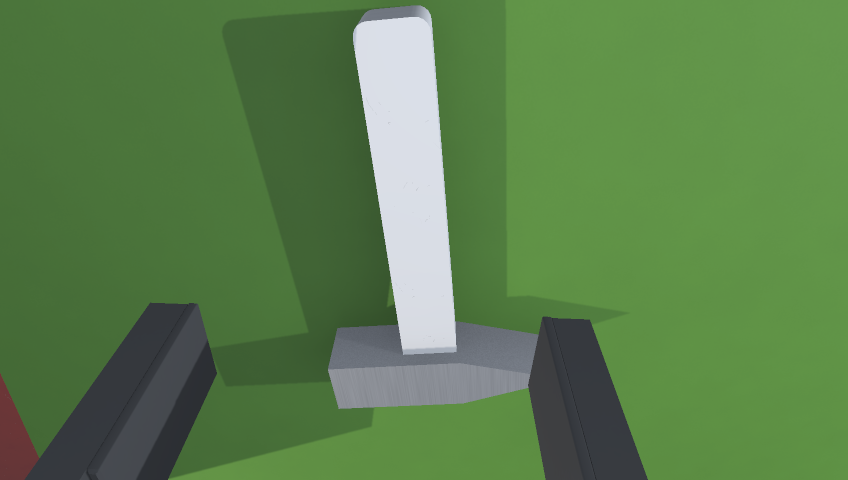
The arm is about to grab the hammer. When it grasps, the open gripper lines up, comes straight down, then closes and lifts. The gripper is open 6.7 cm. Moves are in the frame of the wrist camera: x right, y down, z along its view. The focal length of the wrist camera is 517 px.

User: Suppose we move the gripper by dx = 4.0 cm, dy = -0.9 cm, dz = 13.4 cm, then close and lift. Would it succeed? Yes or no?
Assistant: No
